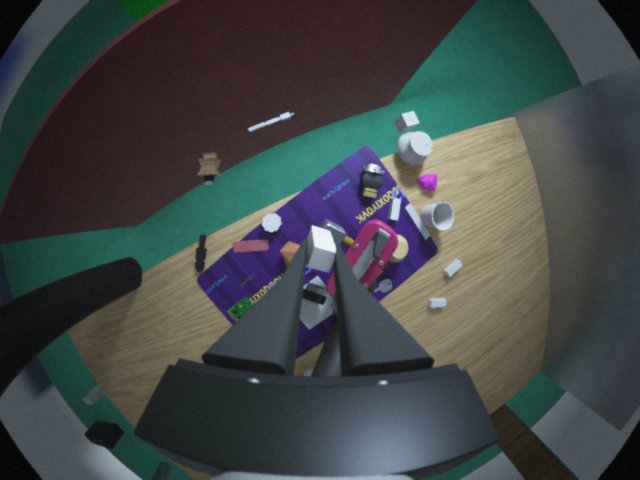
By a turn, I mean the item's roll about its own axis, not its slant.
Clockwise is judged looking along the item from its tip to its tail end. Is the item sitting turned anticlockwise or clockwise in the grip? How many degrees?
anticlockwise, 18.7°

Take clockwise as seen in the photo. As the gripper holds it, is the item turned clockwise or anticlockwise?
clockwise

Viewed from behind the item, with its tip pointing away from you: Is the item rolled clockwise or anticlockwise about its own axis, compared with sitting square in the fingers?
clockwise

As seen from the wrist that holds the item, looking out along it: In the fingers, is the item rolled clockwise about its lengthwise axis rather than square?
yes
